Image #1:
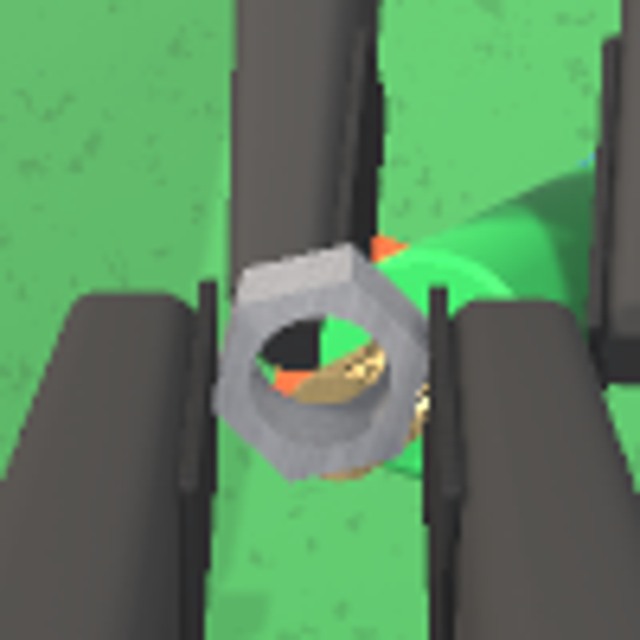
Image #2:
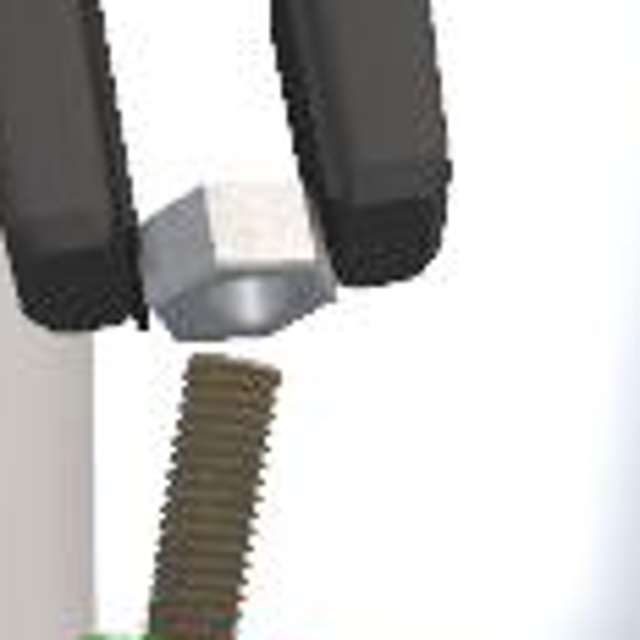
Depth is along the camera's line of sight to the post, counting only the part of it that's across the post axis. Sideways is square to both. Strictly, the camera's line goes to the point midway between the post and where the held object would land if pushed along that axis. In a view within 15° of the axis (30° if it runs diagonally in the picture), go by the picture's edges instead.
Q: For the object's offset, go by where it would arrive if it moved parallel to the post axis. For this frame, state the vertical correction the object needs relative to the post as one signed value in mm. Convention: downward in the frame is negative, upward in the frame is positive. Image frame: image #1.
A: -4 mm
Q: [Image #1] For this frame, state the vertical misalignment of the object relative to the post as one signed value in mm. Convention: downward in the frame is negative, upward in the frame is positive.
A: +4 mm
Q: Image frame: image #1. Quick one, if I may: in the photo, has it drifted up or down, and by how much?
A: Up, 4 mm
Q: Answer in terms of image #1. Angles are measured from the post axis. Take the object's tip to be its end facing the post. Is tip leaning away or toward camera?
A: away
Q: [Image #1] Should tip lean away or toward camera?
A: toward
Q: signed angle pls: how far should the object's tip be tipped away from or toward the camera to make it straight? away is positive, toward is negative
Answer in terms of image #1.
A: -9°
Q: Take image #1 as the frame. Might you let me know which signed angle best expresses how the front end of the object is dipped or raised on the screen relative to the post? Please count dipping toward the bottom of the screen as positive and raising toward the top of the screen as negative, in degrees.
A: -20°
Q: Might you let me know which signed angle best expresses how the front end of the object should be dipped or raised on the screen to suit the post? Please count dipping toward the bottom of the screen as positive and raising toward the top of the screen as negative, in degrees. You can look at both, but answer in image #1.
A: +20°
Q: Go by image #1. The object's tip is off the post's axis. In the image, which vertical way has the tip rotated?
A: Up
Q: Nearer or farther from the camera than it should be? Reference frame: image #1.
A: nearer
